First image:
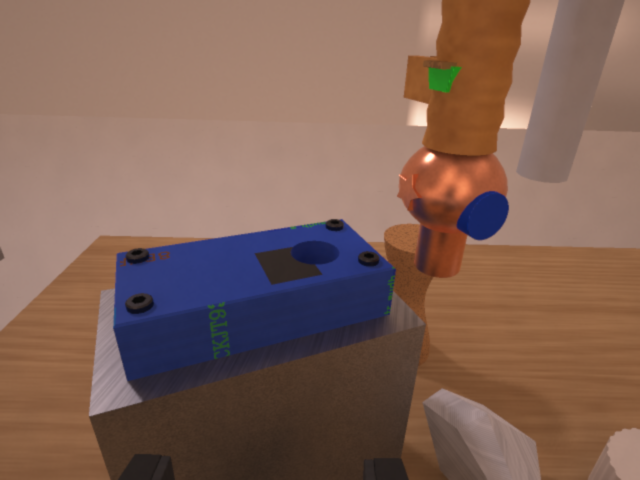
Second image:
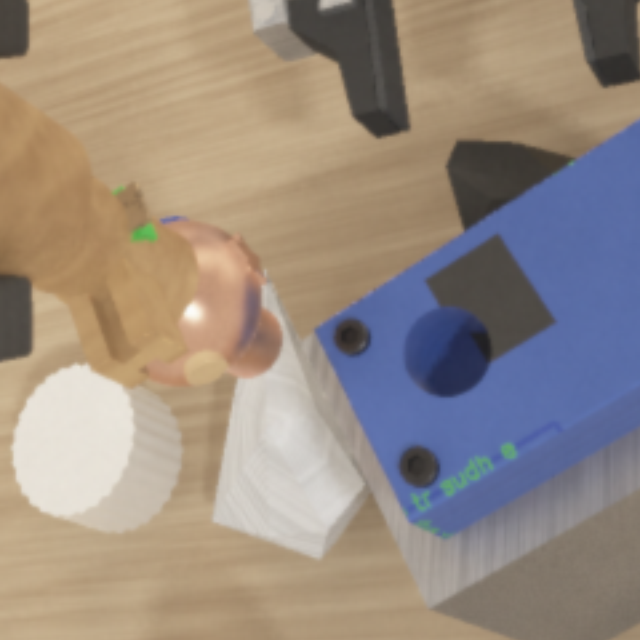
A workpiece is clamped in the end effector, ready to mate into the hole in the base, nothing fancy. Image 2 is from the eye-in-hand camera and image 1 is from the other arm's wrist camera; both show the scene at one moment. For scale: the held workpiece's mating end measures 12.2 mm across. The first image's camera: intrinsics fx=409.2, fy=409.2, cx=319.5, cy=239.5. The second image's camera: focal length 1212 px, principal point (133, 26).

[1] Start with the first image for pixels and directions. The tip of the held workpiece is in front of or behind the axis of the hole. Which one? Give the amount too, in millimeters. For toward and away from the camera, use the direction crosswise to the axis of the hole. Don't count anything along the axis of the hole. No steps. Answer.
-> in front, 1.1 mm
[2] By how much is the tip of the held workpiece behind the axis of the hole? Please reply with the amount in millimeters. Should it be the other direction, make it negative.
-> -1.1
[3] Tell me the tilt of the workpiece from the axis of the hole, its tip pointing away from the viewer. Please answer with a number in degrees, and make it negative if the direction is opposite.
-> -0.5
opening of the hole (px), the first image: (315, 252)
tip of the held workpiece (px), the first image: (436, 266)
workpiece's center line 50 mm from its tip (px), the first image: (472, 66)
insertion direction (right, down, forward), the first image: [-0.03, 0.89, 0.46]
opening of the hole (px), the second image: (446, 351)
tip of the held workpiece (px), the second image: (251, 342)
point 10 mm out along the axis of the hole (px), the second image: (422, 332)
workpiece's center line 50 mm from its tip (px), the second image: (85, 244)
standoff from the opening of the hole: 0.2 mm
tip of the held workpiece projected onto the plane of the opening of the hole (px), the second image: (252, 343)
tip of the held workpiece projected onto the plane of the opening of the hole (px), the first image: (436, 267)
